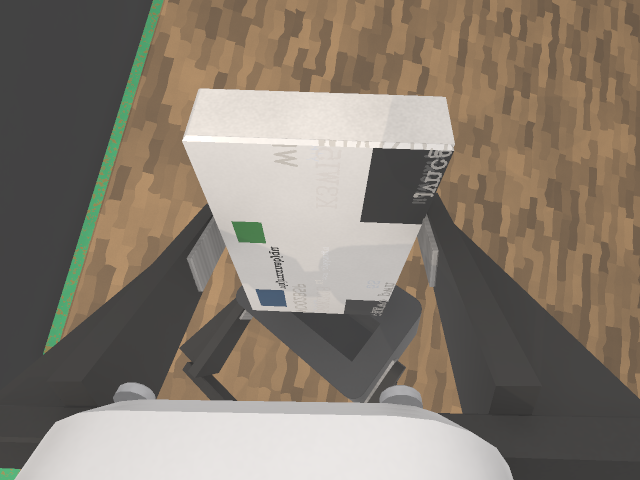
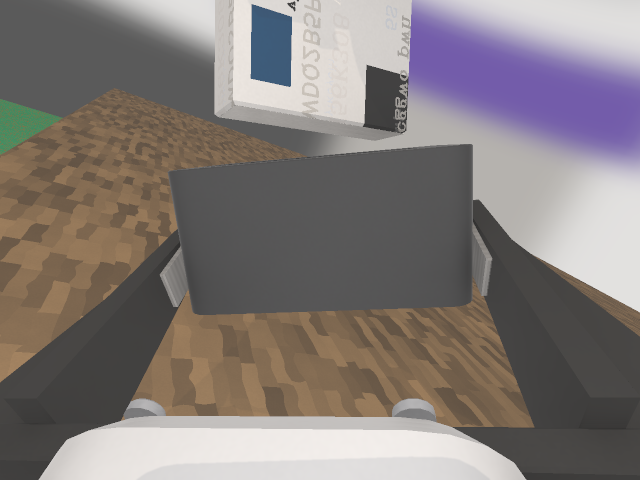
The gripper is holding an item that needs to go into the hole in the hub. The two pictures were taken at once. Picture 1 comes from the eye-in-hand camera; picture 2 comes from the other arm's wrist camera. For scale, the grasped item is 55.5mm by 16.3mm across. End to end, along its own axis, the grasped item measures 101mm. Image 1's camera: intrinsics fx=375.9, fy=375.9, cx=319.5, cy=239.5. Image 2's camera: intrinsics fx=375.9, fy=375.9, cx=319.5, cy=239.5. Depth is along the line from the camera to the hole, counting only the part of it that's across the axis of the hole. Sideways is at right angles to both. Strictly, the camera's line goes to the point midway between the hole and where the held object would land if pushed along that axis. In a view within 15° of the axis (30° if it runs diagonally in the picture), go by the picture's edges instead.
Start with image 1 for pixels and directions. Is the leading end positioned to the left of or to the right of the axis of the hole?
Right
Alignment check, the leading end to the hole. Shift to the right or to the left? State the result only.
Left
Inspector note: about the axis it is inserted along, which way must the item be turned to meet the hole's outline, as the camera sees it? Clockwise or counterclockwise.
clockwise
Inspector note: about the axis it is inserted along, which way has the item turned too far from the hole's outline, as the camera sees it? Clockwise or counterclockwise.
counterclockwise
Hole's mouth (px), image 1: (314,302)
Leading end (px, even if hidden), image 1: (318,295)
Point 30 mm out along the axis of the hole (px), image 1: (300,279)
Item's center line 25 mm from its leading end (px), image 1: (318,271)
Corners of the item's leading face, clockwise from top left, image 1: (258,278), (379,283), (380,314), (254,308)
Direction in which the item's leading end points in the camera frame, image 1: [-0.01, 0.51, 0.86]
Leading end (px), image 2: (316,125)
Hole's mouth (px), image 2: (310,157)
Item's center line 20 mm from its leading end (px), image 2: (318,55)
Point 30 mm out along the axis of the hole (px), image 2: (299,46)
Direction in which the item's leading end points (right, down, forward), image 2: [-0.03, 1.00, 0.08]
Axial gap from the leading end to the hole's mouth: 9 mm
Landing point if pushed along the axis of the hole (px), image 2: (319,156)
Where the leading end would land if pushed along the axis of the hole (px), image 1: (321,301)
